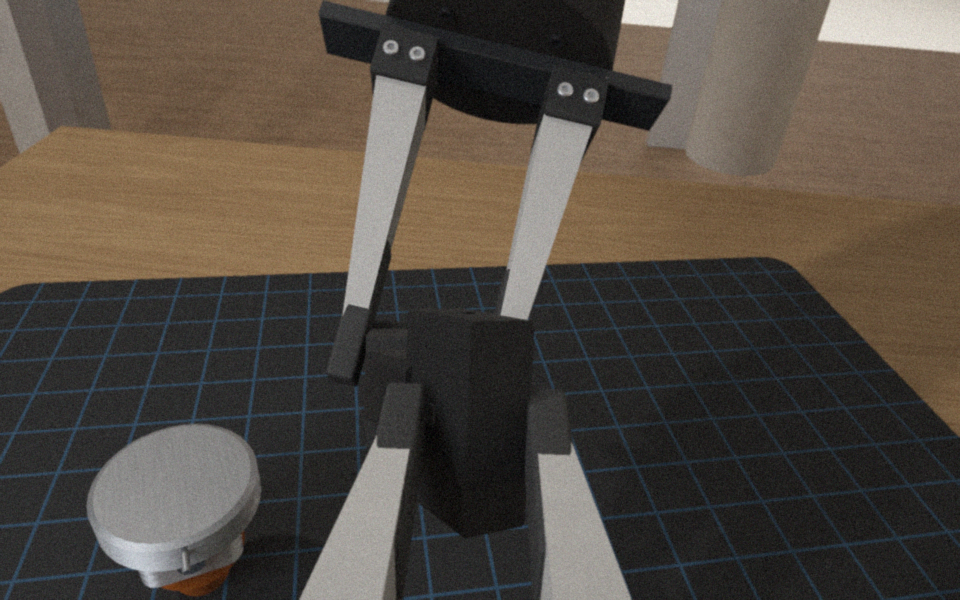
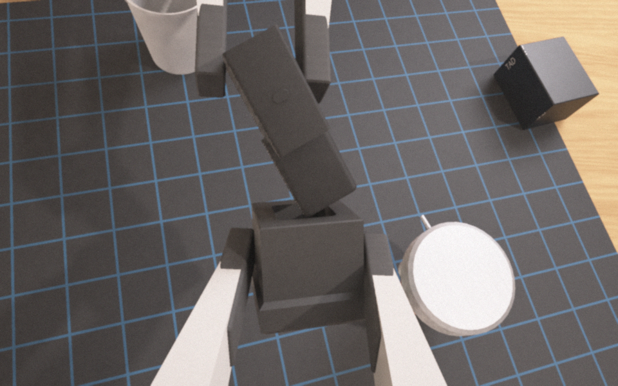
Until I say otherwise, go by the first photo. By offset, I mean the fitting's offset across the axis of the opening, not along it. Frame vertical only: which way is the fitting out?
Toward the top
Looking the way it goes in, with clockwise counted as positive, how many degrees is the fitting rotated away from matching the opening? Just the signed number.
+2
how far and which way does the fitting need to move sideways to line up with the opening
6.8 mm right
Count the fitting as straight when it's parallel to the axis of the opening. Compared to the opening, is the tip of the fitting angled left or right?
Left.
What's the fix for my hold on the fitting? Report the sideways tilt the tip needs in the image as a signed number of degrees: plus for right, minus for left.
26°
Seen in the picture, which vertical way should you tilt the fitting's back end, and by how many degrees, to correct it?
Up, 2°
